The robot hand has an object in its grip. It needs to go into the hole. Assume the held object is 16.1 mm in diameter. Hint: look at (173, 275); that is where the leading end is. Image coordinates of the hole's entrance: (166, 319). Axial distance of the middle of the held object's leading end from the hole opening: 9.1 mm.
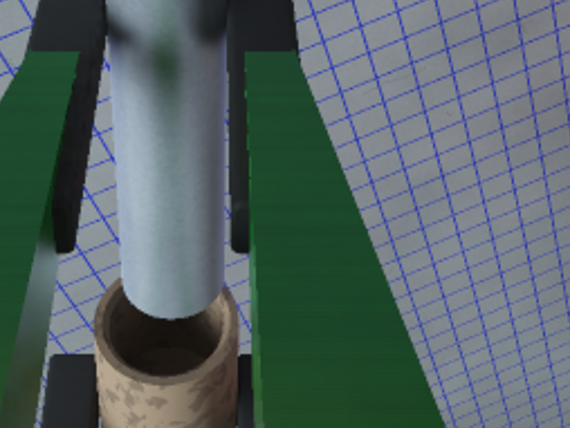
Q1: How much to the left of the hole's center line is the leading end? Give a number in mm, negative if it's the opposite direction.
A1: -1.3
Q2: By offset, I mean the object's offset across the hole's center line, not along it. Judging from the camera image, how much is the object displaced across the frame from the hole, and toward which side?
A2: 1.3 mm toward the right
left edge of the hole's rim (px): (108, 322)
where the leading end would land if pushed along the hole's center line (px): (174, 314)
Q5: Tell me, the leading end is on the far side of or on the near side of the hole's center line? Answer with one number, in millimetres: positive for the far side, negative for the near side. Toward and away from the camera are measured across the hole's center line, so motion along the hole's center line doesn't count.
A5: 0.8
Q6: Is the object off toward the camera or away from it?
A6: away
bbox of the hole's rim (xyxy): [108, 272, 223, 370]
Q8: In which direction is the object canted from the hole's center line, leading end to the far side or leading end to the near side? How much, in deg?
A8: 0.0°
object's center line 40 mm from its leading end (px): (168, 72)
